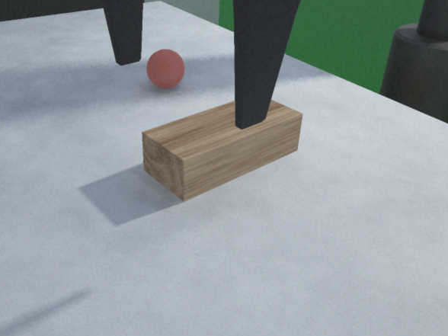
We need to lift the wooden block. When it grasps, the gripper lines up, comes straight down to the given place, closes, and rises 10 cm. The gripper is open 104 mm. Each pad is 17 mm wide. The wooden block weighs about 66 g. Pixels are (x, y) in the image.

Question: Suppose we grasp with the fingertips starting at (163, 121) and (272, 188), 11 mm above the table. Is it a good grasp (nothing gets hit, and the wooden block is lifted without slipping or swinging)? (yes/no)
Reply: yes
